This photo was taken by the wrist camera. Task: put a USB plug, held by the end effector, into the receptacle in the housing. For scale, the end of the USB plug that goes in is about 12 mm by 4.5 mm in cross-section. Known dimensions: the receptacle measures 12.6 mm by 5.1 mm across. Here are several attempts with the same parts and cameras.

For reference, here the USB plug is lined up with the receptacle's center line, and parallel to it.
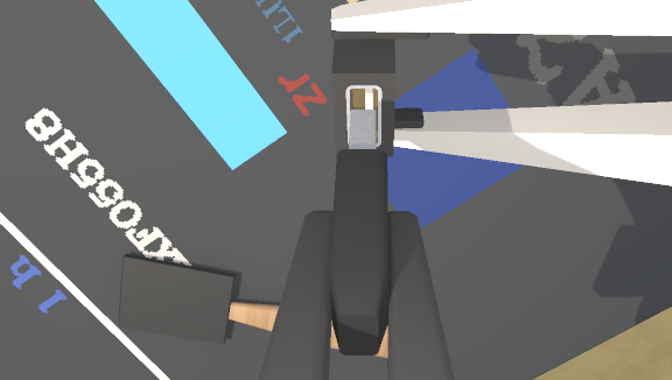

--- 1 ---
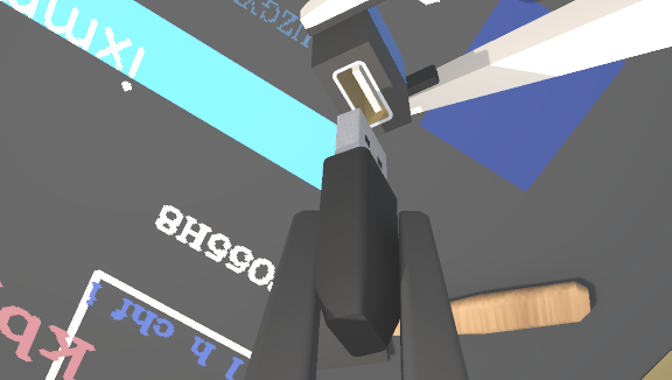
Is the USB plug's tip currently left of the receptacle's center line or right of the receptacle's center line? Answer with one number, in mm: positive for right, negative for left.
-0.6
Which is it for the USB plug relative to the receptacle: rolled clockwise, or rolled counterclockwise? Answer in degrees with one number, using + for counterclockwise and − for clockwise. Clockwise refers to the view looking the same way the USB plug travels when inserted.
-2.2
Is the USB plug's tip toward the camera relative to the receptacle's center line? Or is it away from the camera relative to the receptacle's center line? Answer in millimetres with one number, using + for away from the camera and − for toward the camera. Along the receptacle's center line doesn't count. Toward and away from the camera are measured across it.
3.6
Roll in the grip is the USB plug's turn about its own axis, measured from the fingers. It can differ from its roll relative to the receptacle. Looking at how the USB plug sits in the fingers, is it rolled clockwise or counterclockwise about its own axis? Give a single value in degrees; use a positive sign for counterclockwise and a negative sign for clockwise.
23.6
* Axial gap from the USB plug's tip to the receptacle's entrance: 7.4 mm

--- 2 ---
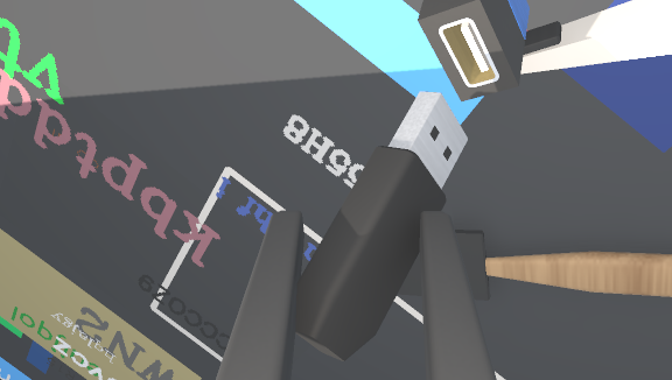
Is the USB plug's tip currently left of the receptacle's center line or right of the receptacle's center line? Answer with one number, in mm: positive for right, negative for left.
-1.9
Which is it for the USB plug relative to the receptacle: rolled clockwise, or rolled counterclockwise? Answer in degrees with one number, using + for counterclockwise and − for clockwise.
-3.2
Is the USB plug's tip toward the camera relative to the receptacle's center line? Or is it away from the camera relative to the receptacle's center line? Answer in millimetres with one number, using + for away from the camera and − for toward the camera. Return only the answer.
2.9
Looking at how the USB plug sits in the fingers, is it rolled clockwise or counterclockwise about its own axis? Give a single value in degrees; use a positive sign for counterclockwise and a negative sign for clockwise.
31.8
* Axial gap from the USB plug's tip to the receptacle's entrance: 12.9 mm

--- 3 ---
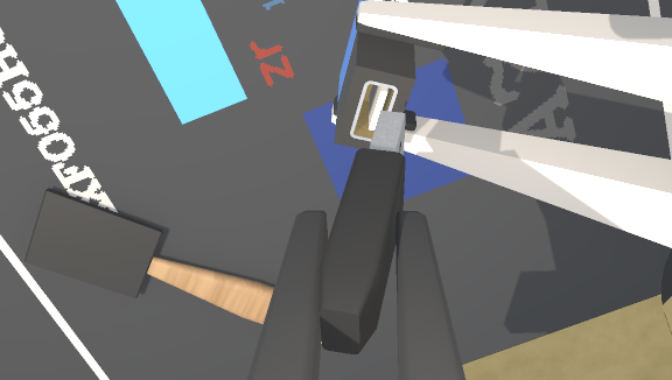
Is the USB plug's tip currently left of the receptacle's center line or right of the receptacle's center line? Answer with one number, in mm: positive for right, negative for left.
3.6
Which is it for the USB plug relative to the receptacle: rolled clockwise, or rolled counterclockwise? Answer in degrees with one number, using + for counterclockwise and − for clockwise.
14.6
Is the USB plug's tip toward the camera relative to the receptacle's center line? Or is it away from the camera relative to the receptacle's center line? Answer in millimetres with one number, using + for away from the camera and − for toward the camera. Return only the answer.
-2.1
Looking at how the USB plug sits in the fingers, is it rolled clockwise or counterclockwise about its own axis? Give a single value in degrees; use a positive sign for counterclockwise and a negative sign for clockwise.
-0.2
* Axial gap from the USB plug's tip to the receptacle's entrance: 10.2 mm

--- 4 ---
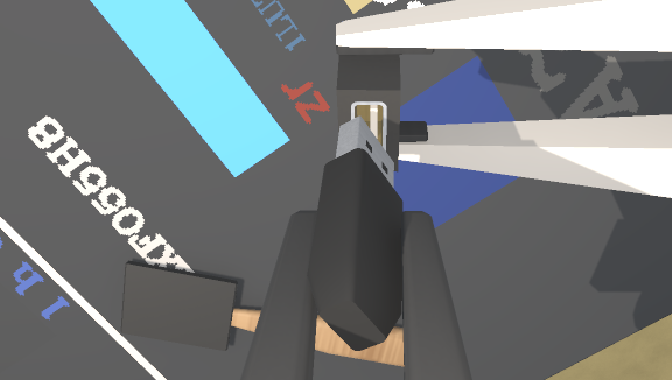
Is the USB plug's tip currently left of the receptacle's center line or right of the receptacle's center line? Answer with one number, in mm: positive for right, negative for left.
-0.2
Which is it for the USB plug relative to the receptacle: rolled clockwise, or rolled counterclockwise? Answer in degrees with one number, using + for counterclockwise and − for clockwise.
31.8
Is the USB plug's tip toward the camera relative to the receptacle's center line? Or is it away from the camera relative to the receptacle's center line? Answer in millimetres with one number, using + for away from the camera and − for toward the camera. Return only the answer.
0.0
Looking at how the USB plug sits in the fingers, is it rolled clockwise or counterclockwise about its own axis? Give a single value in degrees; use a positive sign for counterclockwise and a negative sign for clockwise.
31.7
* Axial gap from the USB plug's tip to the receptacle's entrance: 3.4 mm

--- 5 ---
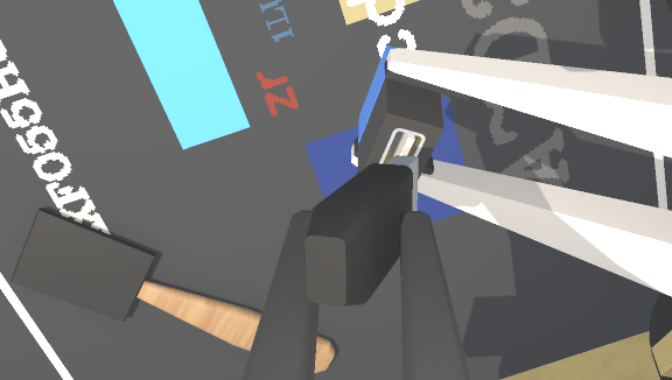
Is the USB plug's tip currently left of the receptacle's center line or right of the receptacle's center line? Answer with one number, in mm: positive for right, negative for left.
1.3
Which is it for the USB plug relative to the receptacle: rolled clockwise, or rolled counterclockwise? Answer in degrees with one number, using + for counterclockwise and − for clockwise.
22.2
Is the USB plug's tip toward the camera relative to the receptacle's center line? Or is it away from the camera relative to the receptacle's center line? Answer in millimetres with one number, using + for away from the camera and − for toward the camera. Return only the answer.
0.7
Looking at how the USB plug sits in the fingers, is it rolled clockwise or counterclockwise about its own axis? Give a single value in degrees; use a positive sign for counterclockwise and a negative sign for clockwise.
0.0
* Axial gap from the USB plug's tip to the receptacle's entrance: 7.6 mm
